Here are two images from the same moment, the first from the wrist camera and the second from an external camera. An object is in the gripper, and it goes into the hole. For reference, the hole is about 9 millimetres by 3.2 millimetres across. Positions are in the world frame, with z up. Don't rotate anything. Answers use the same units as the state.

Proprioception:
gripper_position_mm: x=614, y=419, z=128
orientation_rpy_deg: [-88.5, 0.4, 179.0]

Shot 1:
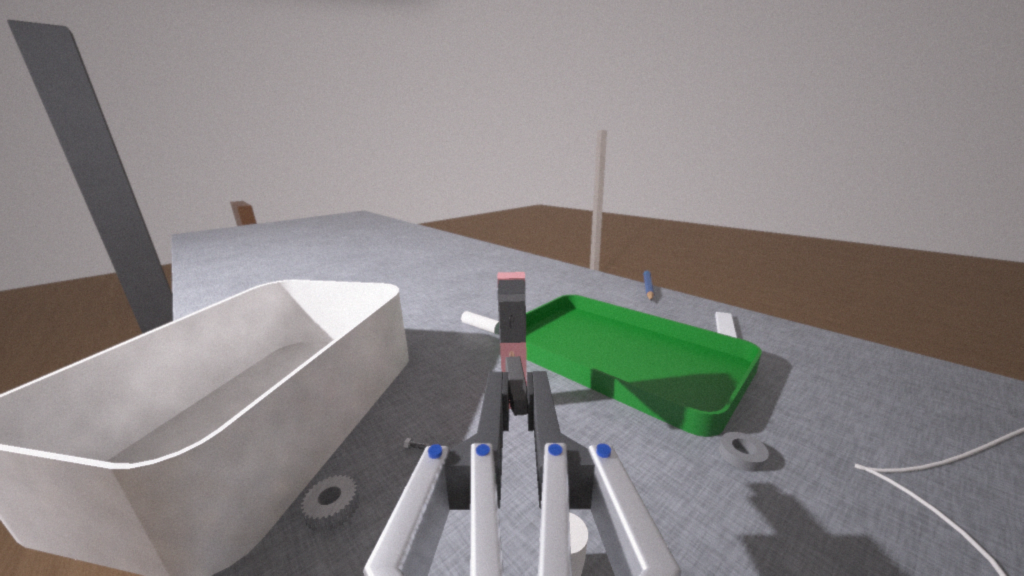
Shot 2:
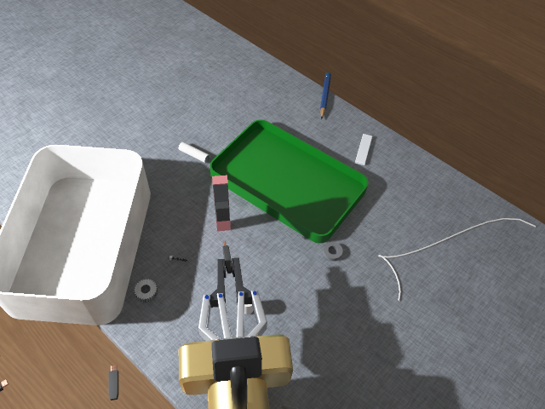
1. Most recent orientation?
[-88.5, 0.4, 179.0]

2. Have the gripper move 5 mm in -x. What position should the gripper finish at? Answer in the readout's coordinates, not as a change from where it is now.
x=609, y=419, z=128
